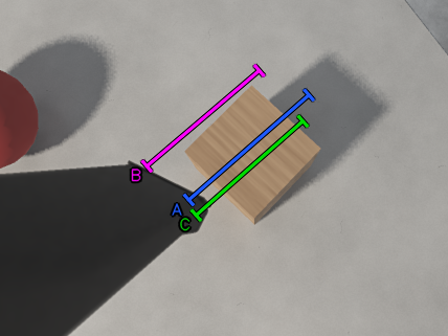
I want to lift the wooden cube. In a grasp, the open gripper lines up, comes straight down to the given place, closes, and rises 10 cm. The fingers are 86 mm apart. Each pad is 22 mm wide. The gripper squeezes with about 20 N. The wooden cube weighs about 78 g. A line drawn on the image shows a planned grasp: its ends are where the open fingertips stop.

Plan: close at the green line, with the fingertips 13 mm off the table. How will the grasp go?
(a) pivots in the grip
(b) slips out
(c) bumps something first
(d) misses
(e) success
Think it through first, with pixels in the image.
Open fingertips: [196, 215] and [302, 121]
Way in: clear.
The fingers overlap it by 37 mm from their tips.
Width at the pads: 51 mm
Once gripped, the pads press on it head-on.
Weight: about 78 g
Center of mass: [253, 159], 1 mm horizontally from the middle of where it's gripped
The pads can hold that.
Answer: e
